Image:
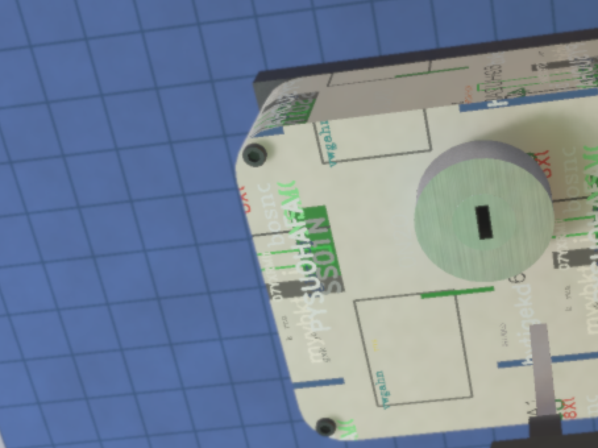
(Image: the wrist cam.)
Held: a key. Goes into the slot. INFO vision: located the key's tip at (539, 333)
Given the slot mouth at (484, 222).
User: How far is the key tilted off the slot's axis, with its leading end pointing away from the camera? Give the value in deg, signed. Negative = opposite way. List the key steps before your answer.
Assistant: Leading end at (539, 333)
20 mm back along its center line: (548, 428)
If it were straight, that would be at (547, 426)
The difference has a component of 1.4 px further from the camera
At about 6.35 px/mm, that's 1.4 / 6.35 = 0.2 mm
Its back end leans asin(0.2 / 20) = 1° that way, so its leading end points nearer to the camera
Answer: -1
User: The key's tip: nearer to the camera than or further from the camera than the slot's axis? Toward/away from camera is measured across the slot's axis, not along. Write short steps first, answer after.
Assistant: Leading end at (539, 333), slot at (484, 222)
Gap along the axis ≈ 69.2 mm
Pushed straight in, it lands at (521, 137)
Its miss has a component of 83.4 px nearer to the camera
Scale that way ≈ 4.36 px/mm
Offset = 83.4 / 4.36 = 19.1 mm
Answer: Nearer
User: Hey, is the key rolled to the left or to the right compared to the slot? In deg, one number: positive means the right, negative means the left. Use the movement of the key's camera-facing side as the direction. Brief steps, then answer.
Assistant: Across its leading end, its midline runs from (530, 334) to (547, 332)
Matched to the slot, that would run from (530, 334) to (547, 332)
So it's rolled about 0°
Answer: 0
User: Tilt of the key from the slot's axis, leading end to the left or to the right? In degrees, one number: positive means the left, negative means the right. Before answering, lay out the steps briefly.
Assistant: Leading end at (539, 333)
20 mm back along its center line: (548, 428)
If it were straight, that would be at (547, 426)
The difference has a component of 0.3 px to the right
At about 8.16 px/mm, that's 0.3 / 8.16 = 0.0 mm
Its back end leans asin(0.0 / 20) = 0° that way
Answer: 0
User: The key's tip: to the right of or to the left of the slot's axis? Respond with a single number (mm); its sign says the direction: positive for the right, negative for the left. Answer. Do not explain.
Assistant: 8.5
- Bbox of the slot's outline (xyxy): [474, 204, 493, 239]
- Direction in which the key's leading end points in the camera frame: [0.01, -0.49, 0.87]
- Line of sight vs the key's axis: 35 degrees
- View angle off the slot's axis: 28 degrees
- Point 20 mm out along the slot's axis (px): (484, 271)
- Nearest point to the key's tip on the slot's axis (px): (485, 440)
